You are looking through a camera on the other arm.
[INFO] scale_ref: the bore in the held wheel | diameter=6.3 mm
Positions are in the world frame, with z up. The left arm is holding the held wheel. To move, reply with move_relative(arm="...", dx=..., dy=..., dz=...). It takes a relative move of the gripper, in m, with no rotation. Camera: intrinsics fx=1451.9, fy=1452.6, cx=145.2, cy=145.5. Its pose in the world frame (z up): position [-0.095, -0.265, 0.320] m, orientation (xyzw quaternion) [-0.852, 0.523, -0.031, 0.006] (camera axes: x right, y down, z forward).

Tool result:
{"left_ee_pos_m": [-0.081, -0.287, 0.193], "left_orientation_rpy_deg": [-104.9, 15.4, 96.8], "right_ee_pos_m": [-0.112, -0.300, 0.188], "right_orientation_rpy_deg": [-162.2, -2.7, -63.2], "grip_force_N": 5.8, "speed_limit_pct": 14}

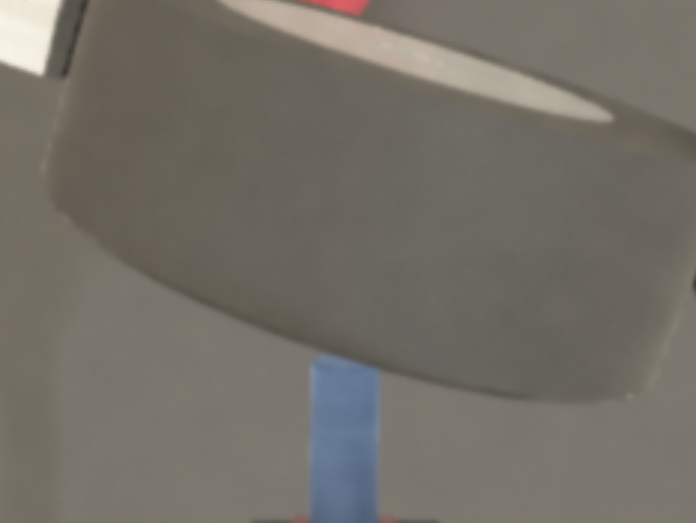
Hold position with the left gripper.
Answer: move_relative(arm="left", dx=0.000, dy=0.000, dz=0.000)
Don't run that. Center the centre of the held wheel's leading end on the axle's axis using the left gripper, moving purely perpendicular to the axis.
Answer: move_relative(arm="left", dx=0.000, dy=0.000, dz=0.001)
